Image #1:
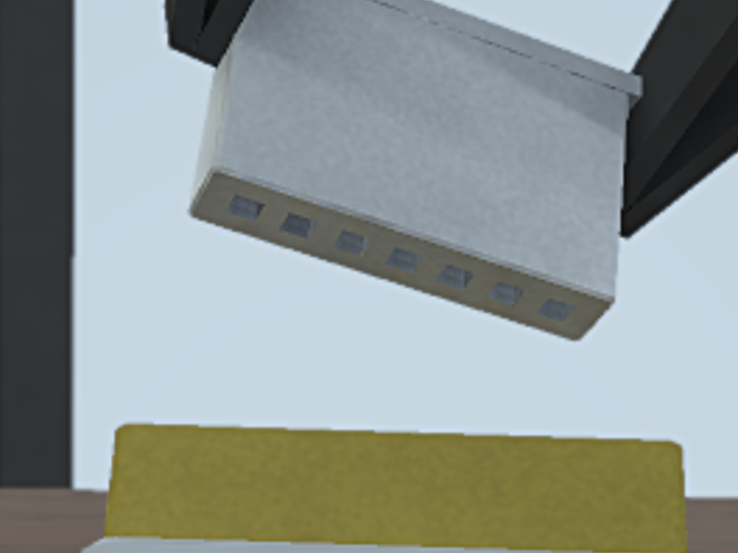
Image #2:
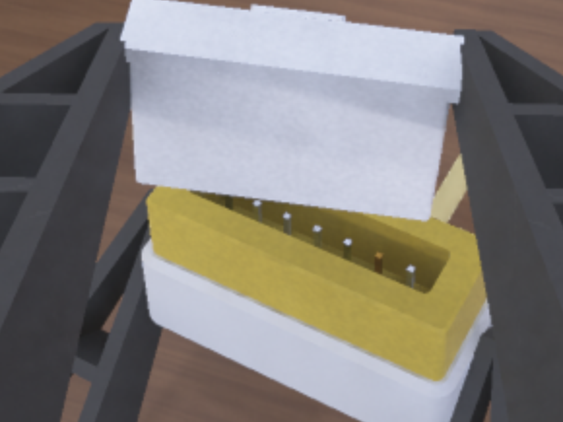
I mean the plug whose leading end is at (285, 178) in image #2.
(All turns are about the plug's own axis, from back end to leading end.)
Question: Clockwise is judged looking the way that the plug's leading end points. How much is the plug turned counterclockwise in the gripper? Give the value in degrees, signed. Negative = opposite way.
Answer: -7
